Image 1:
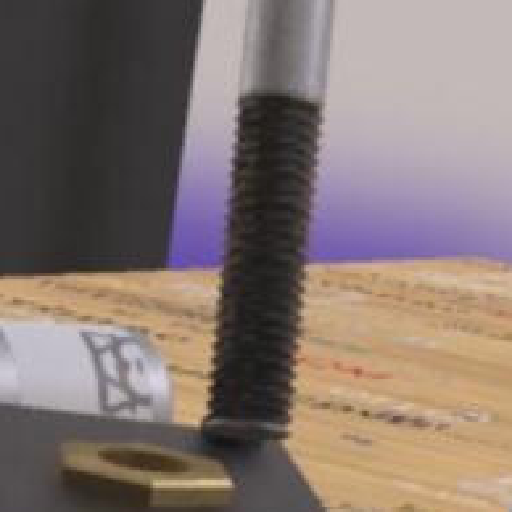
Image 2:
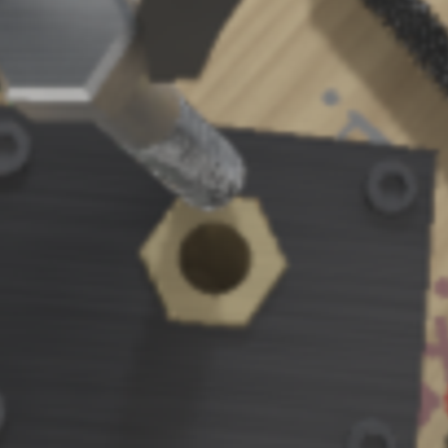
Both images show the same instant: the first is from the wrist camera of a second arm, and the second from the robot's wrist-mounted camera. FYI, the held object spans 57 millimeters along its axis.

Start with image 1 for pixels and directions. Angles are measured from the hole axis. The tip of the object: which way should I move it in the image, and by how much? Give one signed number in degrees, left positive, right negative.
2°
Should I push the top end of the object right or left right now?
Right
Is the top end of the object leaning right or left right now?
Left
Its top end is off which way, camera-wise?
Away from the camera.
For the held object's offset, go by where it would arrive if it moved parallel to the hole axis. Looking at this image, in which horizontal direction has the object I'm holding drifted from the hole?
To the right.
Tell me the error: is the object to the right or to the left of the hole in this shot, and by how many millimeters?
To the right, 8 millimeters
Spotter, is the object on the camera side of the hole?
No
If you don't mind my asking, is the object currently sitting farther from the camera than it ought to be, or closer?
farther
